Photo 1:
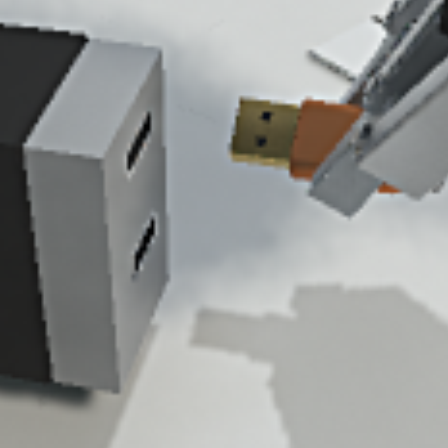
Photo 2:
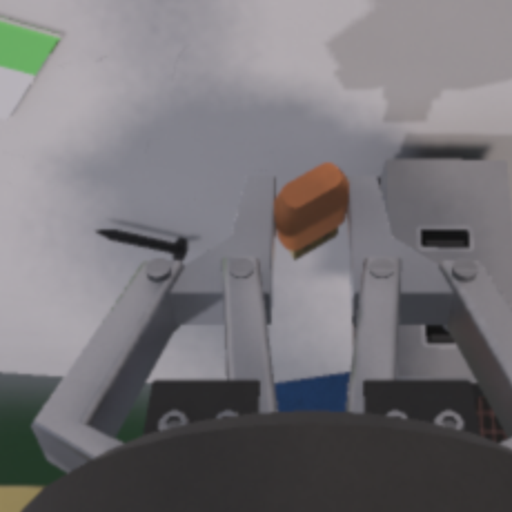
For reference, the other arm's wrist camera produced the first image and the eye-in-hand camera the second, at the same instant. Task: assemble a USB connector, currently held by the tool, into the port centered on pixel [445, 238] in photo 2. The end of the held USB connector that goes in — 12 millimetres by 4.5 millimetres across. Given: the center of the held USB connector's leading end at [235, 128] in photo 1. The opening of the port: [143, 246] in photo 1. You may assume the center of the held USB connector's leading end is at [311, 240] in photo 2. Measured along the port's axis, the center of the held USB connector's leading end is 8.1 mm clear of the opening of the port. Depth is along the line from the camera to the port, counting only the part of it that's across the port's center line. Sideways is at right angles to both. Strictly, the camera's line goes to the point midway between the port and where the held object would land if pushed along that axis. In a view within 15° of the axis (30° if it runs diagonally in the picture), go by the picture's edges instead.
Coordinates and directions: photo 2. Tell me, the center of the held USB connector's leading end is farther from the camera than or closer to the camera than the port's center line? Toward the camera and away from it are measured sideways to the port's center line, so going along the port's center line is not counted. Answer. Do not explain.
Closer

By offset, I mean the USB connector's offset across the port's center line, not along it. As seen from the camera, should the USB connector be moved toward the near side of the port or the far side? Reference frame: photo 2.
far

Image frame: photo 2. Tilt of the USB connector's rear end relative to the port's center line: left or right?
Left

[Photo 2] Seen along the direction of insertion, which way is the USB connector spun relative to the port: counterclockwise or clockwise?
It's spun counterclockwise.

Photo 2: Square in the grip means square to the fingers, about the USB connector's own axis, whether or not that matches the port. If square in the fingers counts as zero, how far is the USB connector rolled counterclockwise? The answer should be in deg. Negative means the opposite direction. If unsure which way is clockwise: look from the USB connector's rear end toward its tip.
+31.2
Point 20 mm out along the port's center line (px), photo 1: [252, 265]
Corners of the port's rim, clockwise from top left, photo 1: [153, 214], [154, 234], [134, 278], [133, 258]
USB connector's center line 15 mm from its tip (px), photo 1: [312, 140]
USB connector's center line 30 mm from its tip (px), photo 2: [311, 198]
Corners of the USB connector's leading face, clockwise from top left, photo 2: [285, 245], [328, 220], [338, 235], [294, 261]
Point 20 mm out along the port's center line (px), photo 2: [463, 213]
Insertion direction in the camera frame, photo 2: [-0.04, 0.33, 0.94]
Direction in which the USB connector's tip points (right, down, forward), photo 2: [0.00, 0.33, 0.94]
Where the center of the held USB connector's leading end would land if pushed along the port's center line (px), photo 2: [310, 249]
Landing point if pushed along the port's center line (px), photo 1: [195, 122]
